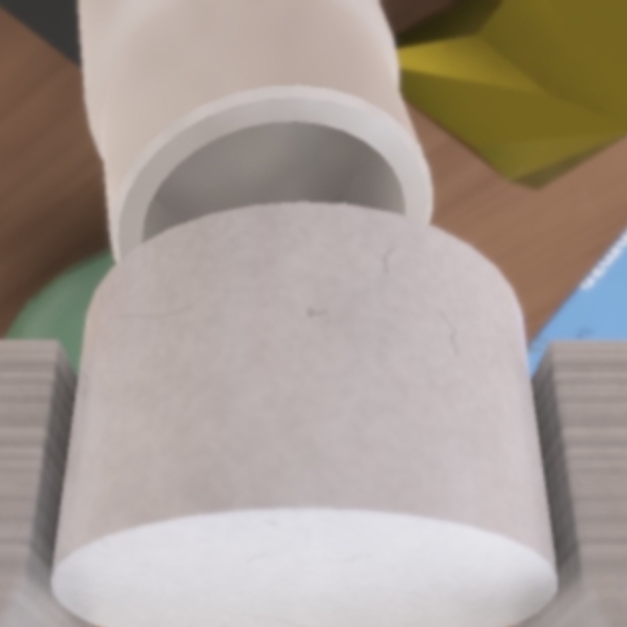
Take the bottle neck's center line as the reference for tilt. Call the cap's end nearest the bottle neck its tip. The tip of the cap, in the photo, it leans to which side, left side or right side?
right
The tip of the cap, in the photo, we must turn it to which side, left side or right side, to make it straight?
left
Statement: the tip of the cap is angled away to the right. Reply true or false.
true
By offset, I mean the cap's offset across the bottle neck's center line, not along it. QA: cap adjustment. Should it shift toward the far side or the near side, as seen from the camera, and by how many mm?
Far side, 1.7 mm
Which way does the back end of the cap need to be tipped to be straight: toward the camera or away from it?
The back end needs to be tipped toward the camera.
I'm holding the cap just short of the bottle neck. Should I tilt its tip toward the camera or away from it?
Away from the camera.
